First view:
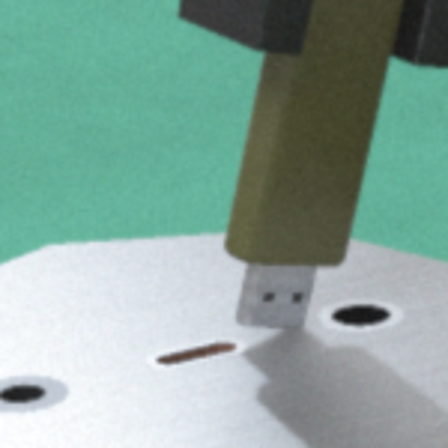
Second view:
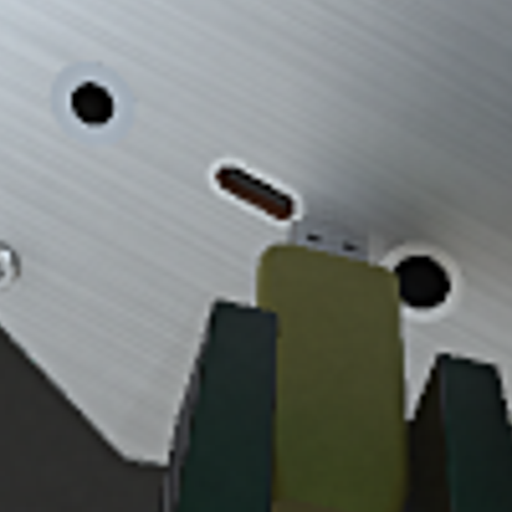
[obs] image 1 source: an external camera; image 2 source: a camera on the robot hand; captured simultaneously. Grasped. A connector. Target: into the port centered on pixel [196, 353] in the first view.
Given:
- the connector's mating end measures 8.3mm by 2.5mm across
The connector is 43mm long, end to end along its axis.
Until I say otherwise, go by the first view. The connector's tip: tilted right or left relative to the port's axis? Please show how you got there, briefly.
Tip at [269, 324]
30 mm back along its center line: [332, 36]
If it were straight, that would be at [256, 37]
The difference has a component of 76.2 px right
At about 10.24 px/mm, that's 76.2 / 10.24 = 7.4 mm
Its rear end leans asin(7.4 / 30) = 14° that way, so its tip points left
=> left
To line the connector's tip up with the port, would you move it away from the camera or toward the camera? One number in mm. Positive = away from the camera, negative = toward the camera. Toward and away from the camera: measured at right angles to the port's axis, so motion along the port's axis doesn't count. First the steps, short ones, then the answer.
The first view: tip at [269, 324], port at [196, 353]
The second view: tip at [328, 235], port at [255, 192]
Let g be the gap along the axis, d the offset away from the first view's camera, and s the offset to the right in the first view
s ≈ 7.5 mm
In the first view it looks 2.6 mm out along the axis: 0.93 g + 0.38 d - 0.01 s = 2.6
In the second view it looks -0.6 mm out along the axis: 0.48 g - 0.83 d + 0.28 s = -0.6
Solving: g = 1.3 mm, d = 4.0 mm
=> -4.0
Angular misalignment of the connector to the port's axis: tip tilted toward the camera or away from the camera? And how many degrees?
6 degrees toward
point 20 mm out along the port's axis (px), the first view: [185, 163]
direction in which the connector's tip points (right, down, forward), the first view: [-0.20, 0.95, 0.25]
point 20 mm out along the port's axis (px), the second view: [195, 279]
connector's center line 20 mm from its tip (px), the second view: [329, 353]
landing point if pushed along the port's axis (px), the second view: [331, 230]
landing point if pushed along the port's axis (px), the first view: [269, 335]
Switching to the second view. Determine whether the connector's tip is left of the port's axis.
no
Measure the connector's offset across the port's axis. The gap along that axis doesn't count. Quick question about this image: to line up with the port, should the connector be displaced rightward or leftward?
It should be displaced leftward.
